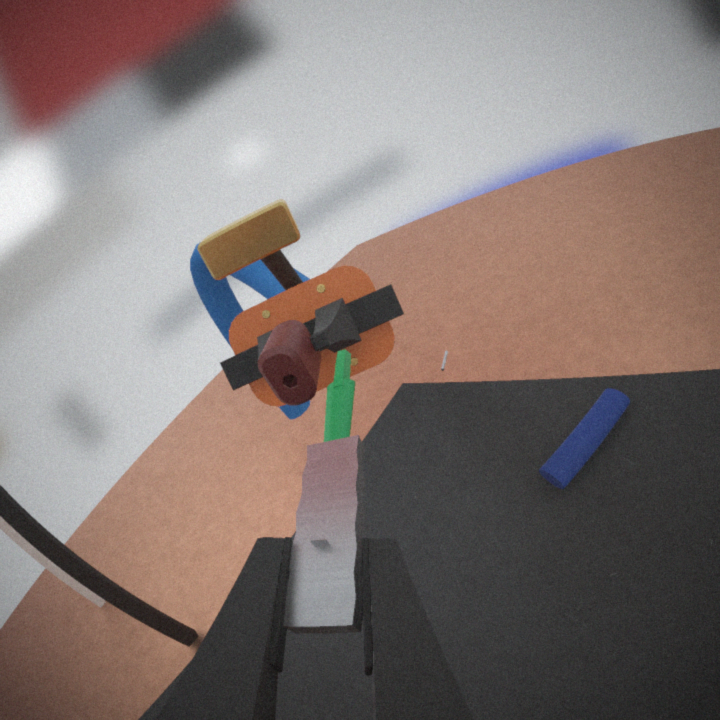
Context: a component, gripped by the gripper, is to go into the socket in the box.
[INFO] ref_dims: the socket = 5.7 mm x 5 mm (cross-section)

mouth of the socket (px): (290, 381)
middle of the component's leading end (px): (343, 355)
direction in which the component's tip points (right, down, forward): [0.02, -0.51, 0.86]
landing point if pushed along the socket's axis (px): (344, 348)
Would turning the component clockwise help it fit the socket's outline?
No.
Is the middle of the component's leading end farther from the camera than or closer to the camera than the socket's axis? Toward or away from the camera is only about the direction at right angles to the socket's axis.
closer
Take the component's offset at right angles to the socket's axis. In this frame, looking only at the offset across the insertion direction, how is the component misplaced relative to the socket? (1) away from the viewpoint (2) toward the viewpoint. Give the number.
2
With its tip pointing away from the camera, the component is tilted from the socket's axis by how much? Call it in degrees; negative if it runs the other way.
-5
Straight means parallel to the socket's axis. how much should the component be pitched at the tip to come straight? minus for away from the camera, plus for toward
-5°
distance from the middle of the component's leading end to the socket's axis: 22.7 mm
